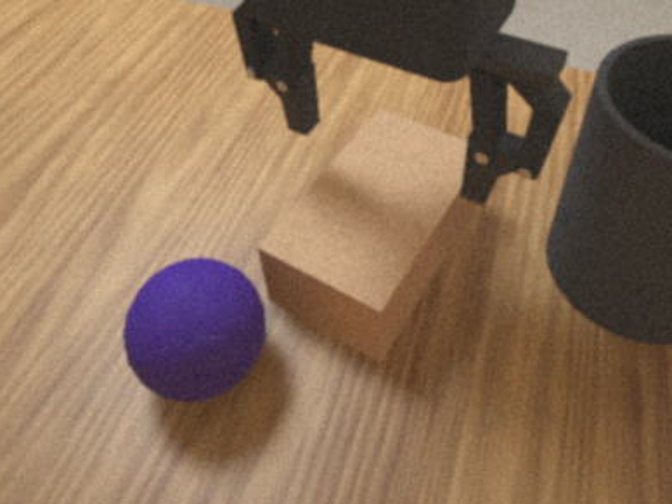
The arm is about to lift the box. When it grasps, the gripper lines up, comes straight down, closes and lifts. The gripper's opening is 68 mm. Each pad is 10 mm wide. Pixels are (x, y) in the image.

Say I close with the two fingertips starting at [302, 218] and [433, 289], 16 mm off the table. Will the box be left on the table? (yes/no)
no
